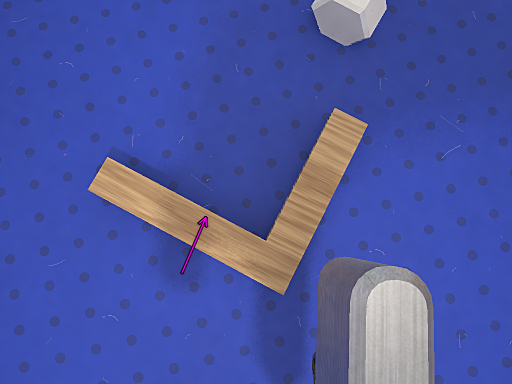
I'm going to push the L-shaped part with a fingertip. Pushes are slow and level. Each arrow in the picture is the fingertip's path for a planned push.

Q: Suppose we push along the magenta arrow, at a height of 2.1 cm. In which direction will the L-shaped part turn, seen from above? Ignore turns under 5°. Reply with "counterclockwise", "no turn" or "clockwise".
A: clockwise

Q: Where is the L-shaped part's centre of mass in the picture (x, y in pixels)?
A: [245, 208]
